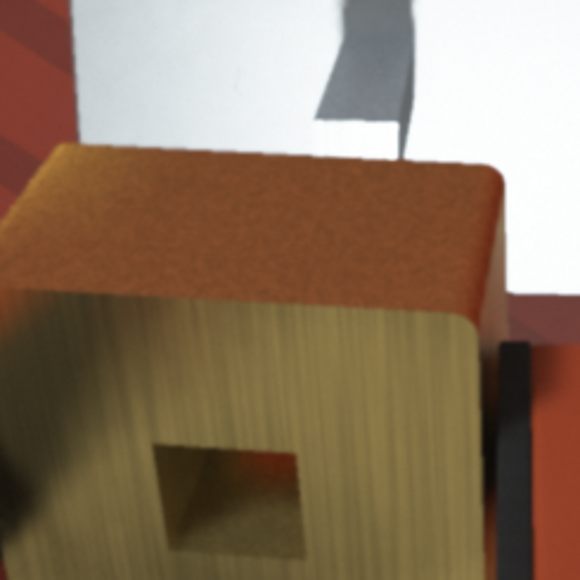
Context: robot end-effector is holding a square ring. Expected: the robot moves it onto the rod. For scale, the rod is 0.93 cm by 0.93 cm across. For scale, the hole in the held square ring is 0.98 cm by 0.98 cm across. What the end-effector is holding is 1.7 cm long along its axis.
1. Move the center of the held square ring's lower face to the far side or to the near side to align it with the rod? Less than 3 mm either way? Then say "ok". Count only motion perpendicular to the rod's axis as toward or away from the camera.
Far side
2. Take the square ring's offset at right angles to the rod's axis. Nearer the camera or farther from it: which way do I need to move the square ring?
Farther from it.
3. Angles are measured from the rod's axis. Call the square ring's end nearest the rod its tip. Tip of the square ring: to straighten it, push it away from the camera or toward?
Away
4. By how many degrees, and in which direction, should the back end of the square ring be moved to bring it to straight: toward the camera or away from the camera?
10°, toward the camera
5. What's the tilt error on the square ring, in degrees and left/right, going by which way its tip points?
3° right
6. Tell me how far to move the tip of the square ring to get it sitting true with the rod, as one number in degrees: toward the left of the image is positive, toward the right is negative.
3°
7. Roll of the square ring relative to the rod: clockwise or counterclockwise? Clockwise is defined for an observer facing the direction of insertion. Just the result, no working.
Counterclockwise
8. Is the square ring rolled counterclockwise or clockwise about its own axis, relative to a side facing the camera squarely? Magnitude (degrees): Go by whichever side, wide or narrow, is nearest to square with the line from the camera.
20 degrees counterclockwise
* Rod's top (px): (354, 161)
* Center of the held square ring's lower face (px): (292, 335)
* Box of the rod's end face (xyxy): [312, 121, 397, 201]
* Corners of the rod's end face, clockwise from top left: (312, 121), (397, 123), (396, 201), (313, 198)
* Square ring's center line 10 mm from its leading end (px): (258, 426)
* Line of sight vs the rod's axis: 25 degrees
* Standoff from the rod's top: 44.7 mm
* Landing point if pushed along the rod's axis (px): (354, 121)
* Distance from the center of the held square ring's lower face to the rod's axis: 4.8 mm
